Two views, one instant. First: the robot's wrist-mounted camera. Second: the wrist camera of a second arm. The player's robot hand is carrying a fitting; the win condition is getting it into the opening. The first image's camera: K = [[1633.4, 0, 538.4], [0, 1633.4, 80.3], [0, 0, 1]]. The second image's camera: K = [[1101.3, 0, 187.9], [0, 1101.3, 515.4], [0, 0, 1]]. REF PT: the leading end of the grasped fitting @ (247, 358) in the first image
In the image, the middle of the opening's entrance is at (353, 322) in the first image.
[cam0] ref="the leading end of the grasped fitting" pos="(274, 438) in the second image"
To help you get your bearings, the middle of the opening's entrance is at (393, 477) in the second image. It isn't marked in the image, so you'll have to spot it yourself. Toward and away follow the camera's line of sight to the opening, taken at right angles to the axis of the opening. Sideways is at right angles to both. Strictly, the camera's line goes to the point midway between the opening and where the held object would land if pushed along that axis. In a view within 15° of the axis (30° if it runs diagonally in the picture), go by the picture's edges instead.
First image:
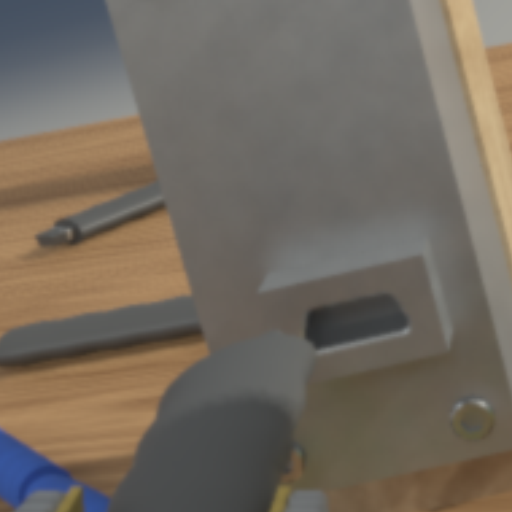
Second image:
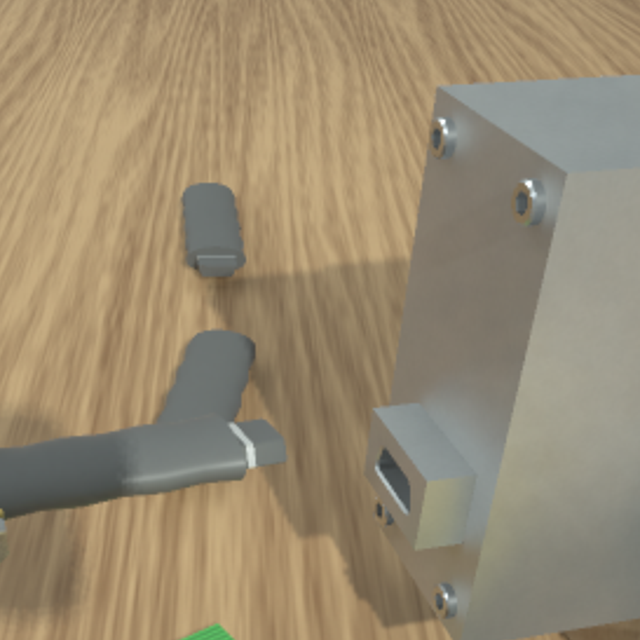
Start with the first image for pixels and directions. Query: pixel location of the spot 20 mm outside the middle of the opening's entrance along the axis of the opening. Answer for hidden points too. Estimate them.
(330, 383)

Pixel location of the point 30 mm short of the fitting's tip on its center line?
(203, 472)

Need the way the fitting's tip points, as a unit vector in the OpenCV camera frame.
[-0.04, -0.18, 0.98]

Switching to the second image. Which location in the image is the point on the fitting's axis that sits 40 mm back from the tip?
(15, 480)

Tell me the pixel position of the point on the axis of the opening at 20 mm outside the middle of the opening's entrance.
(268, 494)

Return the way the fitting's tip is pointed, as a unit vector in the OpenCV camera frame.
[0.96, -0.17, 0.24]

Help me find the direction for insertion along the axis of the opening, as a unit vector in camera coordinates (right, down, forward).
[0.97, -0.13, 0.21]

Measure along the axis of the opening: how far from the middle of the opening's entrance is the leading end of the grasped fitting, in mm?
16.4 mm

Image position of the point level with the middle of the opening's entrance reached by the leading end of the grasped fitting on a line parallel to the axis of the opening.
(374, 426)

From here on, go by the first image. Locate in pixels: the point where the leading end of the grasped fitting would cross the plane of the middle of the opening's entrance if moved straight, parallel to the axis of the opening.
(272, 309)

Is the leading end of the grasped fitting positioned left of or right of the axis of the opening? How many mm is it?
left, 9.4 mm

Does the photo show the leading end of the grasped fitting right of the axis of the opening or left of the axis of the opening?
left

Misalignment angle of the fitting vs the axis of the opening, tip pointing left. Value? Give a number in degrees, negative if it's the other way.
3

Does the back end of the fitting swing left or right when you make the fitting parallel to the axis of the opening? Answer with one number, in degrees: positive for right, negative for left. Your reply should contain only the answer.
-3

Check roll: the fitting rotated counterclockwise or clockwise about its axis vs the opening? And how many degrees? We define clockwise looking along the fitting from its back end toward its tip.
counterclockwise, 11°

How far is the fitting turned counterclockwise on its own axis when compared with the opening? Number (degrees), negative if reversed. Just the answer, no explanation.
11

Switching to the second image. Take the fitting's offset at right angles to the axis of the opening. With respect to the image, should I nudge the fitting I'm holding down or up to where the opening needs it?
down
